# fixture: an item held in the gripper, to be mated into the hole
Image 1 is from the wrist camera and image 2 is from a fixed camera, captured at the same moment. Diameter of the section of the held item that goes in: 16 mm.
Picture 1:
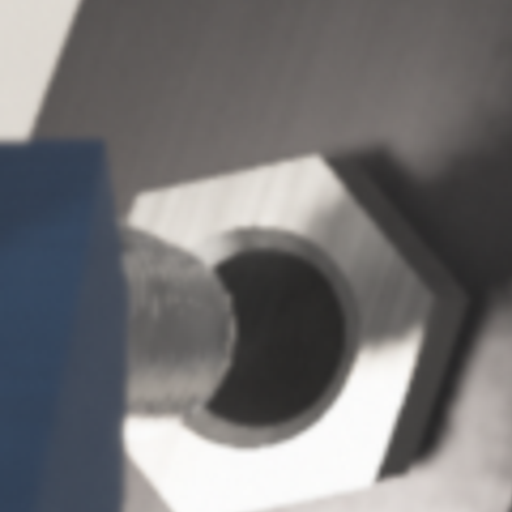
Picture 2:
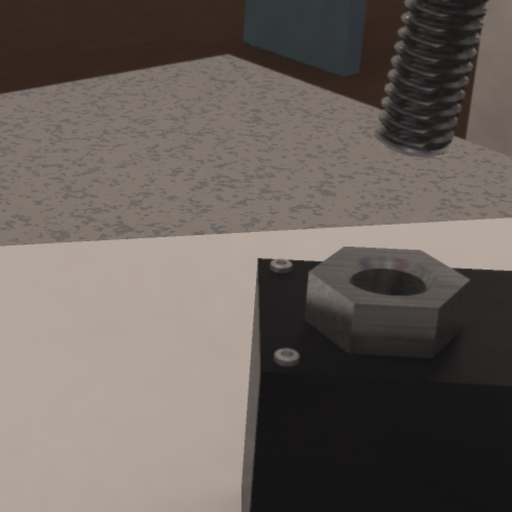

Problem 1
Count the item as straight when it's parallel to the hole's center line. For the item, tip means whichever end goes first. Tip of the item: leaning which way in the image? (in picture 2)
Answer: Left
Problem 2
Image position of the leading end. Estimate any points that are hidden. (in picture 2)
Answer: (411, 142)
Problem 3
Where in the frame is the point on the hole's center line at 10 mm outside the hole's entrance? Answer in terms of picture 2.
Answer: (394, 232)
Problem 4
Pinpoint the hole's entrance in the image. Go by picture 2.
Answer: (389, 275)
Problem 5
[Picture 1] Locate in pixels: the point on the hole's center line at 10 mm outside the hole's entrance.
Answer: (212, 339)
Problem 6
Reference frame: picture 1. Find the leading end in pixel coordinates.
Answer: (138, 337)
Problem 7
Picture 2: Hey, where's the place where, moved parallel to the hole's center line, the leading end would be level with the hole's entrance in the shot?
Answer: (394, 278)
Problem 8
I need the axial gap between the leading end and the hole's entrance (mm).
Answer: 31 mm
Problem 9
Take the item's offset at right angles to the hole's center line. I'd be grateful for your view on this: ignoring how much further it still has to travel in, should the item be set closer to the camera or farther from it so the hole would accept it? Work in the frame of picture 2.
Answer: farther
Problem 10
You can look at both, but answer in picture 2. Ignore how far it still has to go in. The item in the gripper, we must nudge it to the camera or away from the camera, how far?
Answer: Away from the camera, 1 mm.
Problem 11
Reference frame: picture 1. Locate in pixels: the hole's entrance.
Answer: (252, 337)
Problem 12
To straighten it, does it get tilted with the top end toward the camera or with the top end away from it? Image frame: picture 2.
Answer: Top away
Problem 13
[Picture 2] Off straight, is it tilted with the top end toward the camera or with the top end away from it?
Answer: Top toward
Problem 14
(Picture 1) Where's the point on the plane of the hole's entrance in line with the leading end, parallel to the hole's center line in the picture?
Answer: (271, 333)
